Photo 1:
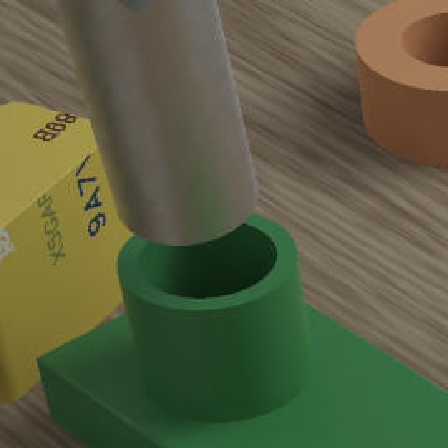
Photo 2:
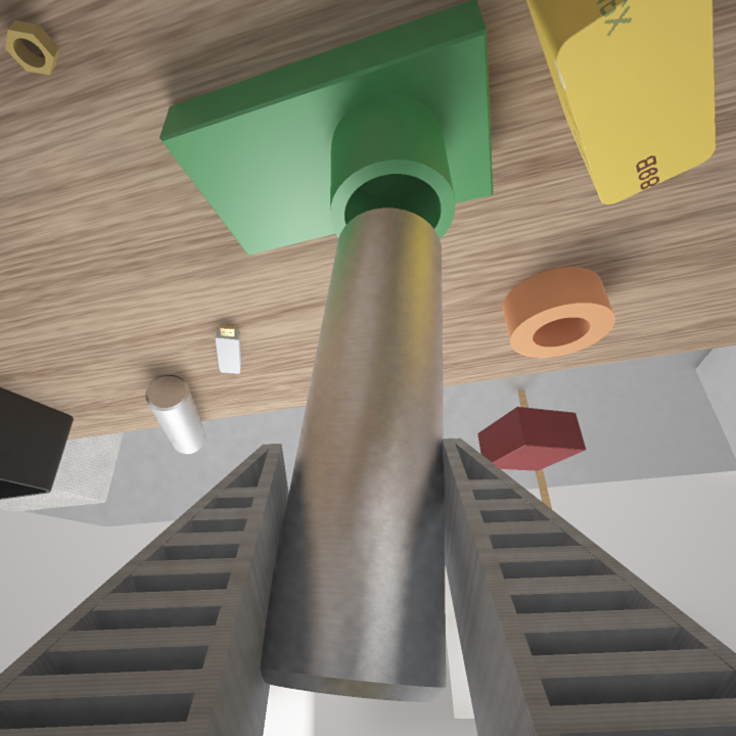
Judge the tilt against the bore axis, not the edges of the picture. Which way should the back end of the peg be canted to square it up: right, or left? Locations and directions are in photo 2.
It should be canted right.
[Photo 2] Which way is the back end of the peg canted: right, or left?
It's canted left.
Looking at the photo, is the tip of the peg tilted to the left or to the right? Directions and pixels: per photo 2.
To the right.
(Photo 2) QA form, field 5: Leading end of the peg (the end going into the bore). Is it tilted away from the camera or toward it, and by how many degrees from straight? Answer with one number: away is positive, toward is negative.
6°
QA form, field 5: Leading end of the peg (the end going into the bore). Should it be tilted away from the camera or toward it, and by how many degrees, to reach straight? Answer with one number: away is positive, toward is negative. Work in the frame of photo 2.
-6°
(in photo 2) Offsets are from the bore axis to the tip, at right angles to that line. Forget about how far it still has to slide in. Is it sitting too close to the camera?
Yes
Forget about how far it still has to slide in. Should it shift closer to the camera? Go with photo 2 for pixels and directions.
No
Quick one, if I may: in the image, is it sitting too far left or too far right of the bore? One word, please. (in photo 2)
left
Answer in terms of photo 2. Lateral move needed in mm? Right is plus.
1.5 mm
